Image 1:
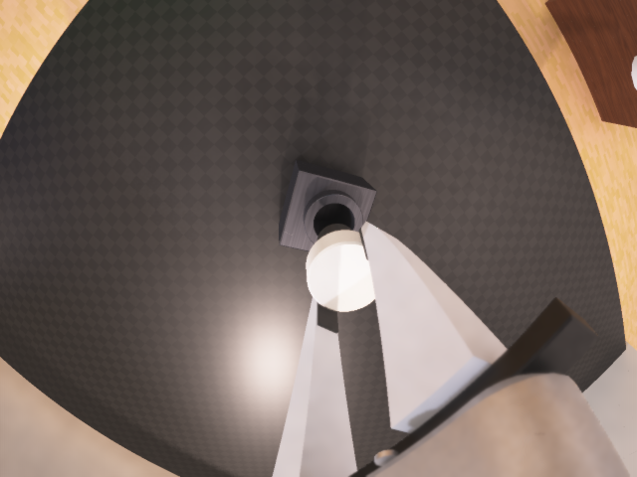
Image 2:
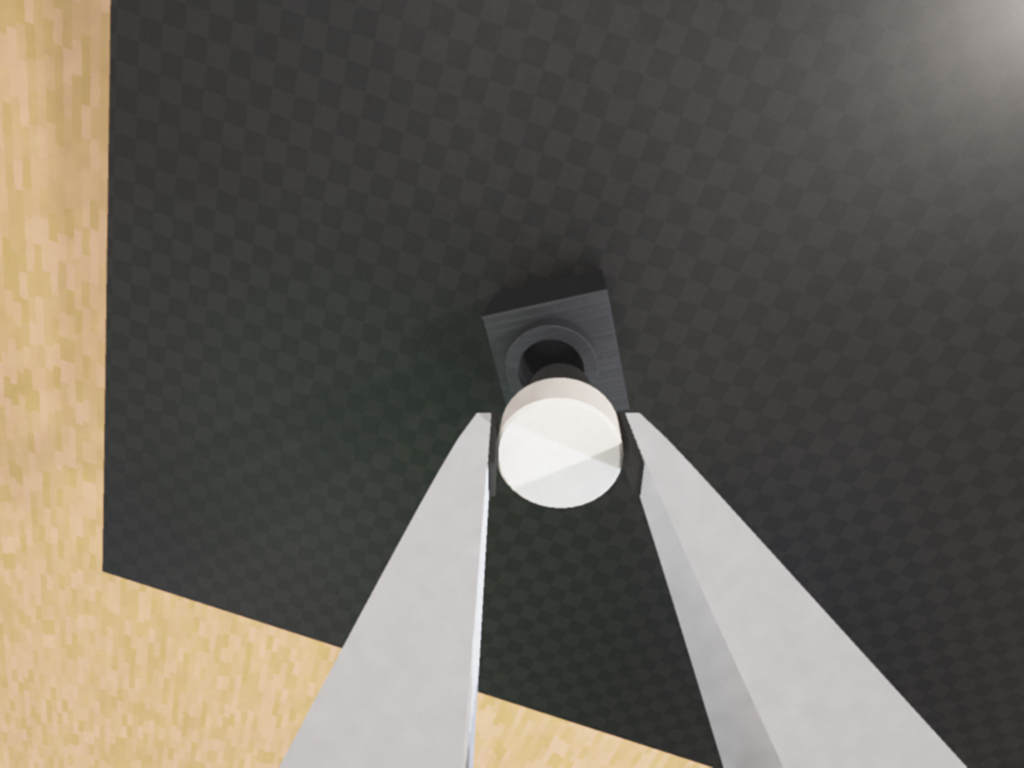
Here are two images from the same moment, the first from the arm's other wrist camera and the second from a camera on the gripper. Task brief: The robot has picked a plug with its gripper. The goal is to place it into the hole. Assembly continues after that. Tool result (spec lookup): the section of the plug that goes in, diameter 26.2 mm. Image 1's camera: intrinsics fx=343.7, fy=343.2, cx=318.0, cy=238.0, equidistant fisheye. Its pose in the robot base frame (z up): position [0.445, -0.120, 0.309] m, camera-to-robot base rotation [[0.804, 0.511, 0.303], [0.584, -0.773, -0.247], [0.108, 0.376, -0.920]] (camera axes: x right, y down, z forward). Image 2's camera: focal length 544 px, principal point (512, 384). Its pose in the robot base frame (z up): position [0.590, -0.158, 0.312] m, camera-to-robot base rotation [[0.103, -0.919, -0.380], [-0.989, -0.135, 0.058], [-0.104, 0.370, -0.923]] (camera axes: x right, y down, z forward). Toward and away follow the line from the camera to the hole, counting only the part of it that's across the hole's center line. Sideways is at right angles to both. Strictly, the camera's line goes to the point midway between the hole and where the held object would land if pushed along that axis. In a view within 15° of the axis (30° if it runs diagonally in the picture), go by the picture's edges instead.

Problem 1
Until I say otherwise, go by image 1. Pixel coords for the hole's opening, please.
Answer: (334, 223)

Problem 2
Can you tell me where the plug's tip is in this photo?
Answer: (336, 242)

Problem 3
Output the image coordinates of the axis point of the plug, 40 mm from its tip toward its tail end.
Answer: (346, 275)

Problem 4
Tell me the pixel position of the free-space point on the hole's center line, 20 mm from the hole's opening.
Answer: (339, 234)

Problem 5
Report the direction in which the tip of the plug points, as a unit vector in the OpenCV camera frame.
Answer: [-0.07, -0.37, 0.93]

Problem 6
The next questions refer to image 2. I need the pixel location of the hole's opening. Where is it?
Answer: (550, 371)

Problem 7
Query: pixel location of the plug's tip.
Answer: (560, 392)

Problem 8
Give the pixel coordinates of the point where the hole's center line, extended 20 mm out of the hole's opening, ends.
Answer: (548, 390)

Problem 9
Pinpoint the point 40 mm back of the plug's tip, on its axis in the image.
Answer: (558, 450)

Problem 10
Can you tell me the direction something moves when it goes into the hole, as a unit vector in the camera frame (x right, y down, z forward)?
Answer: [0.10, -0.37, 0.92]

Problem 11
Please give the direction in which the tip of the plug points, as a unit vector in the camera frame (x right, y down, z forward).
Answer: [0.09, -0.41, 0.91]

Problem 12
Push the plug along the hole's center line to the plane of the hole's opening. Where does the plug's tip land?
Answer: (561, 371)

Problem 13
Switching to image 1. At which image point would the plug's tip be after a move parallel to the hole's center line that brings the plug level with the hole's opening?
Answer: (331, 228)

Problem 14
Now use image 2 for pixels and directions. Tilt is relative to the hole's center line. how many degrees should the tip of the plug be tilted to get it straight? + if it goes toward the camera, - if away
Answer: -2°

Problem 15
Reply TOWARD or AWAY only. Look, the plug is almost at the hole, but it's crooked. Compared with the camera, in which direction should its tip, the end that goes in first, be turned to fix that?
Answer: AWAY

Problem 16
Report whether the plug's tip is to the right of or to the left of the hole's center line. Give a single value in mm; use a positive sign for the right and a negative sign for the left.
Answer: +4.2

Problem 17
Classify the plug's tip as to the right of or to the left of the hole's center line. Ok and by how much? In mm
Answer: Right, 4.2 mm
